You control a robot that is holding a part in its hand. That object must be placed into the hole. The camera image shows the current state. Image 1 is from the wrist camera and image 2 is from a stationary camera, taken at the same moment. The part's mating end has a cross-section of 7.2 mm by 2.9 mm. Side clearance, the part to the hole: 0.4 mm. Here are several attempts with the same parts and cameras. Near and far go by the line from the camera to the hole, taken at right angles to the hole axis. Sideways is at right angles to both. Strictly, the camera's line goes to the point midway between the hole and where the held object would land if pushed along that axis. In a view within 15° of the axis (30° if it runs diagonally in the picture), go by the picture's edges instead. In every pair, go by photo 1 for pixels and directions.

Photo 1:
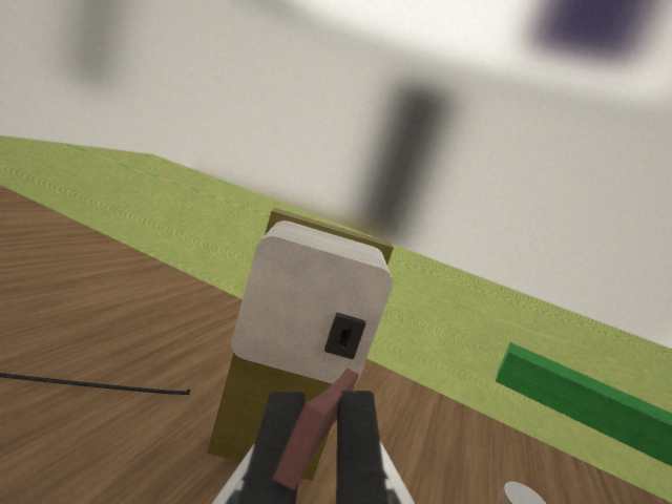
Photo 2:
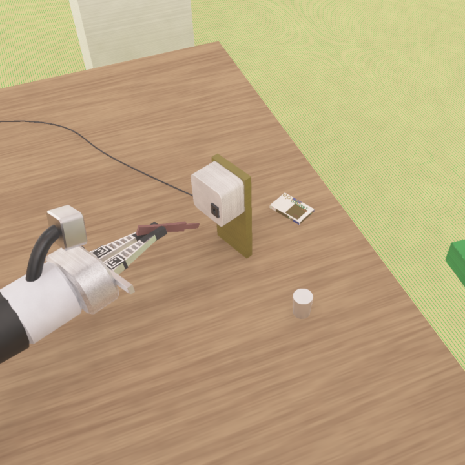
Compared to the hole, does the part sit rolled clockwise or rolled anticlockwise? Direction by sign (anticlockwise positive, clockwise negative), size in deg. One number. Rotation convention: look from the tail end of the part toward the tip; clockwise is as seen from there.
-5

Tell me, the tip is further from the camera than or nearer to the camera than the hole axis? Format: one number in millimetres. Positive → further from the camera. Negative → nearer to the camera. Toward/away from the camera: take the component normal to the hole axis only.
3

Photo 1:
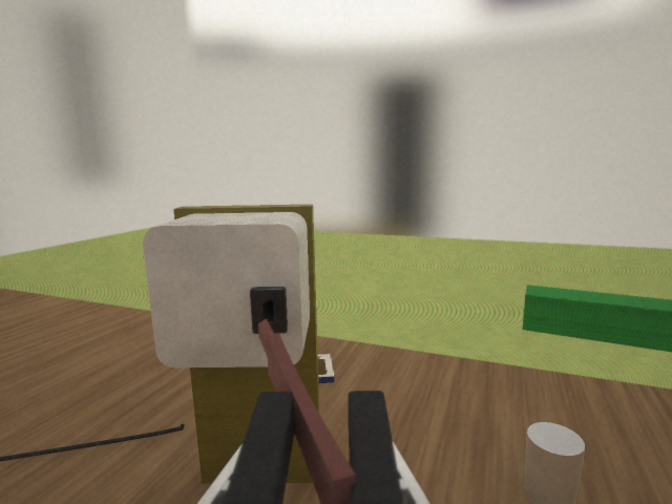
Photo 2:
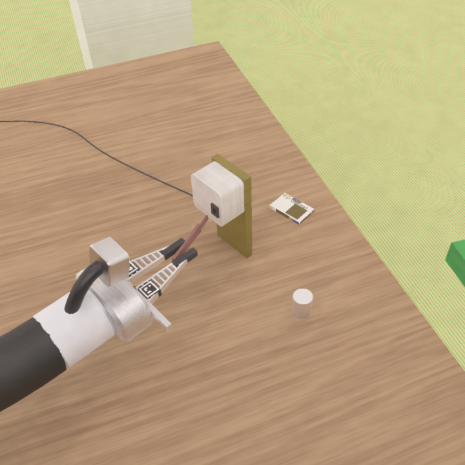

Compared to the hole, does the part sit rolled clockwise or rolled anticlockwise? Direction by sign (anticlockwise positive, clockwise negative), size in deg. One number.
0

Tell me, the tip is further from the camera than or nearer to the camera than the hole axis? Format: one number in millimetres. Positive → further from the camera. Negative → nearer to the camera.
2

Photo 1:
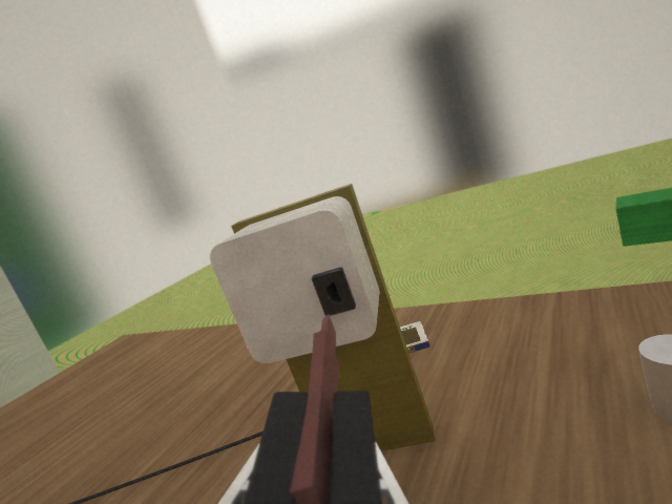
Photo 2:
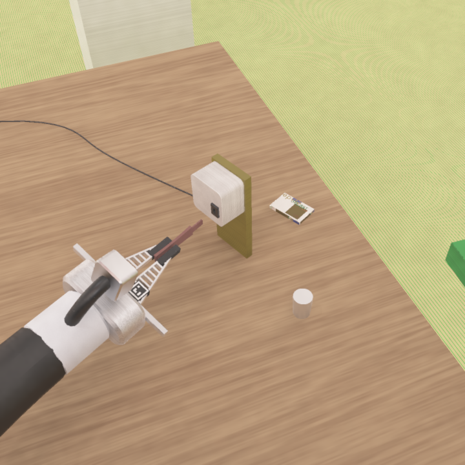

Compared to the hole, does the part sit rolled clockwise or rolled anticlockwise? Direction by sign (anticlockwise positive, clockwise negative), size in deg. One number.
0

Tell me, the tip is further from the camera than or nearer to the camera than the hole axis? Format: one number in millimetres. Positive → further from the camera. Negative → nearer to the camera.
3

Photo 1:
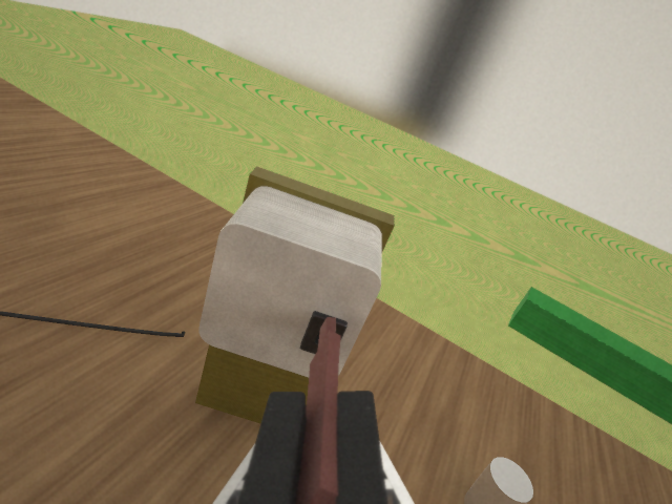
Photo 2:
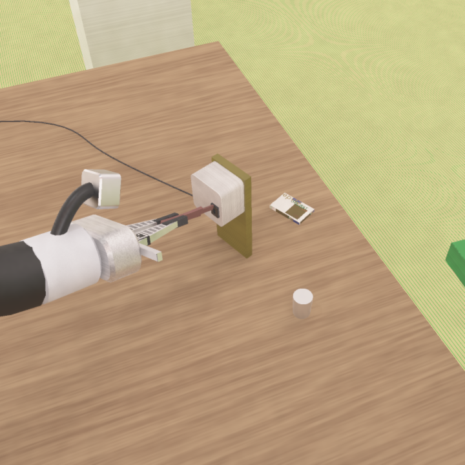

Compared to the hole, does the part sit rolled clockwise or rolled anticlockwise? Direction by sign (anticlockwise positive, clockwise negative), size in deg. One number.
-9

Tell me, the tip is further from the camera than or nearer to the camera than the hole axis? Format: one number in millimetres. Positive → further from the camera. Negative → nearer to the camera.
-7

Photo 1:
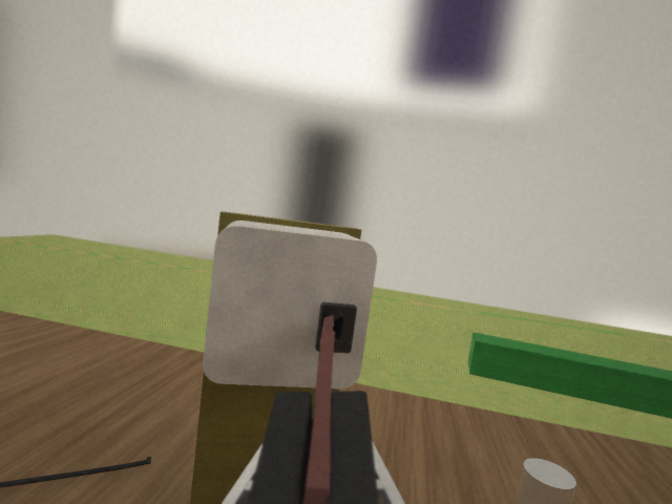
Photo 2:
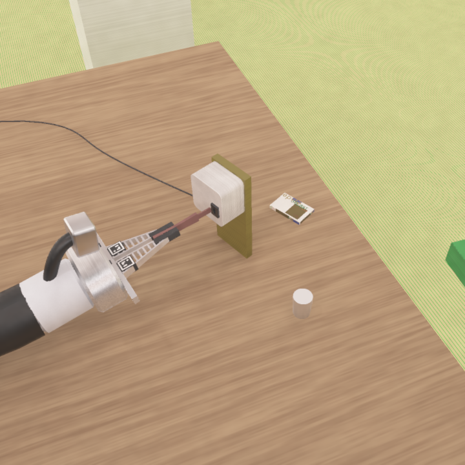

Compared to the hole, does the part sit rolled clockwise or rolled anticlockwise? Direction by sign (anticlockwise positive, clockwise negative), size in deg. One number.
1

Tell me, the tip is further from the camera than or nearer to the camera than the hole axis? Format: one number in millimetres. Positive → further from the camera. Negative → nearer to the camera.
-4
